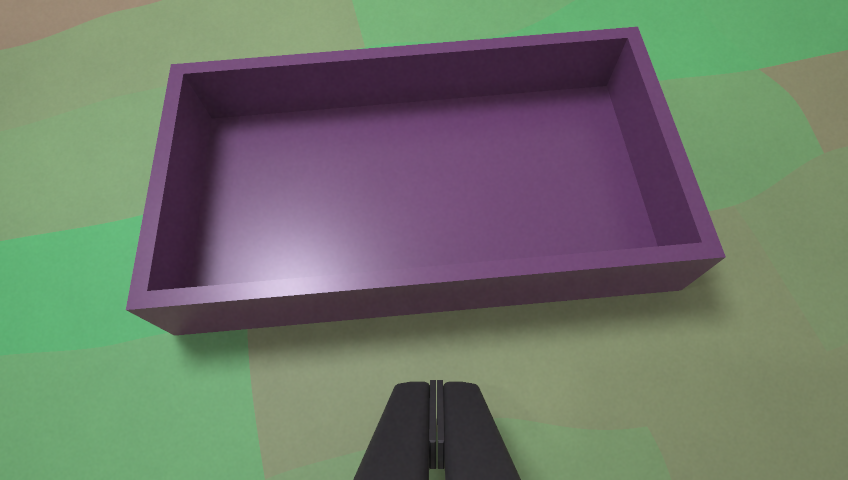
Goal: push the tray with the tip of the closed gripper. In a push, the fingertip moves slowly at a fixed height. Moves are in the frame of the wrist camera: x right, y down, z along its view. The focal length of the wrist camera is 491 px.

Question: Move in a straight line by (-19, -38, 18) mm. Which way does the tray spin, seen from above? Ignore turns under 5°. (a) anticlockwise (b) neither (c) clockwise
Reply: c

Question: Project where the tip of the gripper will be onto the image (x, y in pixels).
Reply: (358, 221)

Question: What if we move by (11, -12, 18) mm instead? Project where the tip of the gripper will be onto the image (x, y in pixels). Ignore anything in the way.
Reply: (477, 321)
